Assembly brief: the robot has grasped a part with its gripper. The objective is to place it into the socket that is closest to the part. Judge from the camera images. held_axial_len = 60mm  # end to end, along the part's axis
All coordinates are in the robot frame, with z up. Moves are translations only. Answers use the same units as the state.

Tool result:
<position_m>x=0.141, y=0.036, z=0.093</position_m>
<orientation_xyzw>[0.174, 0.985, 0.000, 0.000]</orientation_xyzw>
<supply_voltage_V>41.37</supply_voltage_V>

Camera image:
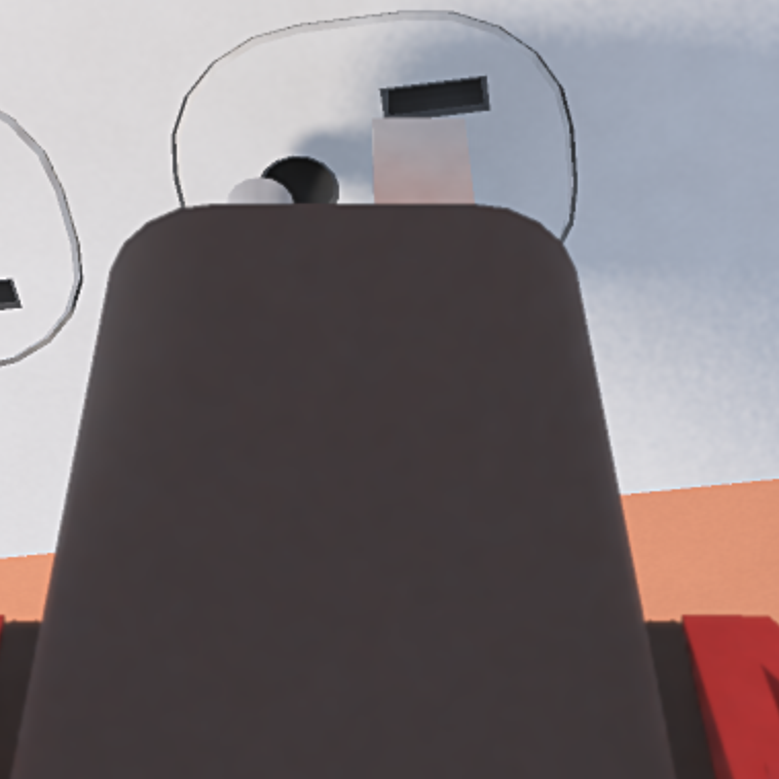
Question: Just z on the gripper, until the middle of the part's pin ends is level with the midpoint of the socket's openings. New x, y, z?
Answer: x=0.141, y=0.036, z=0.087

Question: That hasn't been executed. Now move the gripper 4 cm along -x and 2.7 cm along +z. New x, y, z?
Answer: x=0.101, y=0.036, z=0.120
